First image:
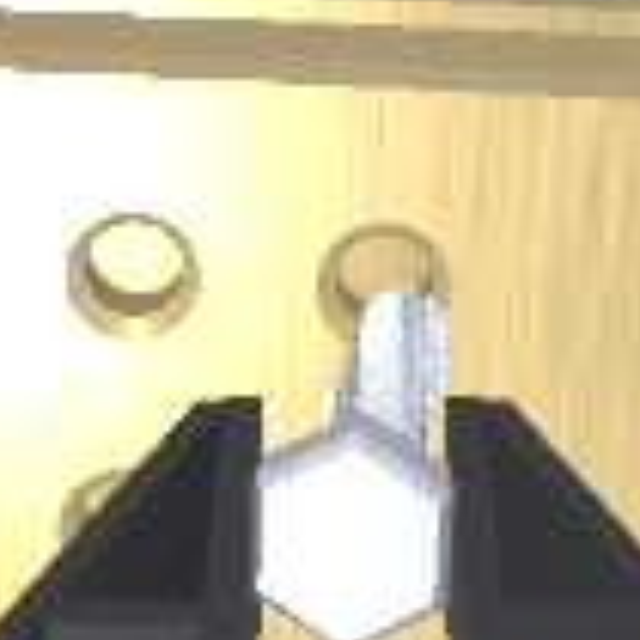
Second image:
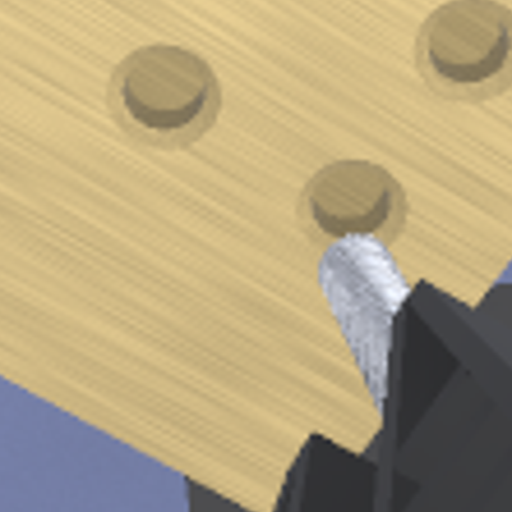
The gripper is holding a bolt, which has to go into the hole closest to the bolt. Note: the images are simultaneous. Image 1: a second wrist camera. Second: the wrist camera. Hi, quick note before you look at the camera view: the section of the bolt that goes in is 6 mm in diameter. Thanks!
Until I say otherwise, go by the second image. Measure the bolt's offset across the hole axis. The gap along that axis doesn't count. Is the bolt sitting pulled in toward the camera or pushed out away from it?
Pushed out away from the camera, 1.1 mm.
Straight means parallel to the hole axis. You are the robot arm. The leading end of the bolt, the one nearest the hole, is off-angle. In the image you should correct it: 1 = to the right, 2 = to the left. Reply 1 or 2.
1
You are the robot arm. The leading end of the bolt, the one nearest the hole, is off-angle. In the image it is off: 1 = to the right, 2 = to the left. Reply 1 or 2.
2
